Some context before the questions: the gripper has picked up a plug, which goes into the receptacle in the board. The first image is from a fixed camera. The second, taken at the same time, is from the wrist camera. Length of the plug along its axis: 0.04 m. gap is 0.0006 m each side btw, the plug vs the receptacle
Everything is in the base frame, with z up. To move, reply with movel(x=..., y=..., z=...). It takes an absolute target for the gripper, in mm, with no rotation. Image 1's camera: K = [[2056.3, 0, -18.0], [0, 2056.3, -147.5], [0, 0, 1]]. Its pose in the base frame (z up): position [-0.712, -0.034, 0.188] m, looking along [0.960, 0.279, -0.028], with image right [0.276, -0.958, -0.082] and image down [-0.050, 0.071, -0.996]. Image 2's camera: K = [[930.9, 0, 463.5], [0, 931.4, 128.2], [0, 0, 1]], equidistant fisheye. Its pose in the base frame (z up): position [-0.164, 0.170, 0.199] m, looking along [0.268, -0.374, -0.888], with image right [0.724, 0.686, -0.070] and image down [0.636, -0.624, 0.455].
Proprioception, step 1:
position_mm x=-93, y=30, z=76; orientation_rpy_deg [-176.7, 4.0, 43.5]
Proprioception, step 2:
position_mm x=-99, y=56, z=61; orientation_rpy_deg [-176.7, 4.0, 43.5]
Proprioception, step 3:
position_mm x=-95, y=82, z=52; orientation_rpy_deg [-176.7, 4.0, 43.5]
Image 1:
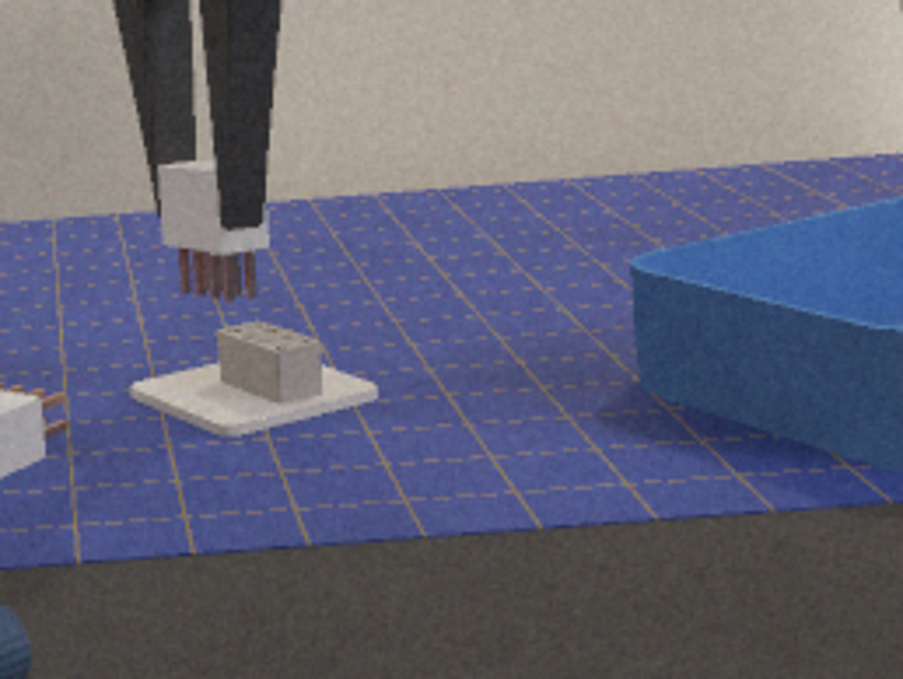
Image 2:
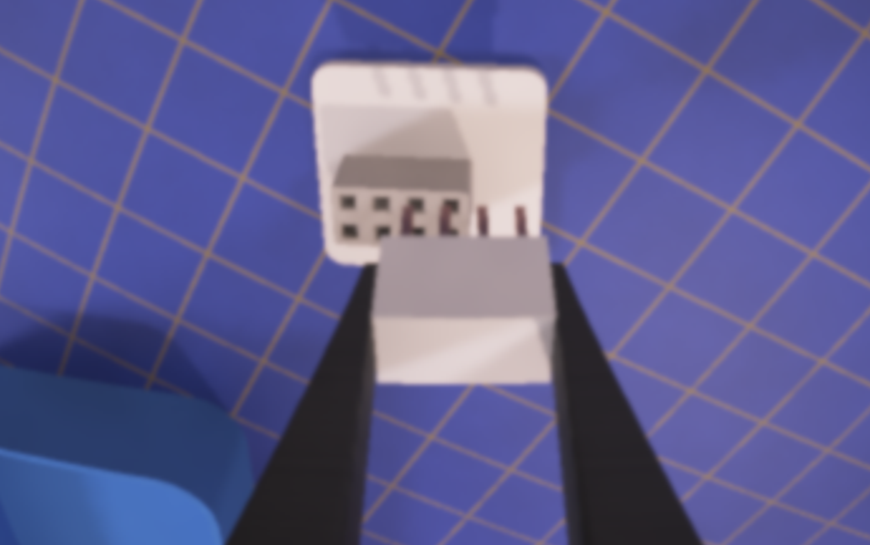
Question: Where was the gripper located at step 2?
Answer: x=-99, y=56, z=61
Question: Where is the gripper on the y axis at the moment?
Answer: 82 mm
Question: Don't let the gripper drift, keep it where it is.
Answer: movel(x=-95, y=82, z=52)
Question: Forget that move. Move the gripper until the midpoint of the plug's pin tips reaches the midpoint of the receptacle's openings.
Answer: movel(x=-102, y=67, z=42)
